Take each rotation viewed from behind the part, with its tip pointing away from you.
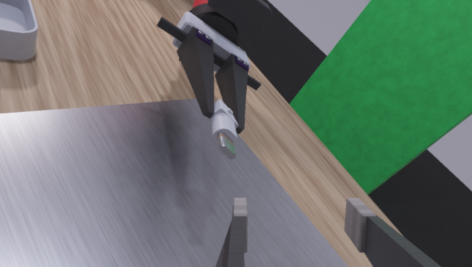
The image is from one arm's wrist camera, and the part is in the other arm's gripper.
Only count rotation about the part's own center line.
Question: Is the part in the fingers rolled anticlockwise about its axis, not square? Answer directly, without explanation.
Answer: Yes
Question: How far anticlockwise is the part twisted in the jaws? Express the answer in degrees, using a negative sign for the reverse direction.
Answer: 16
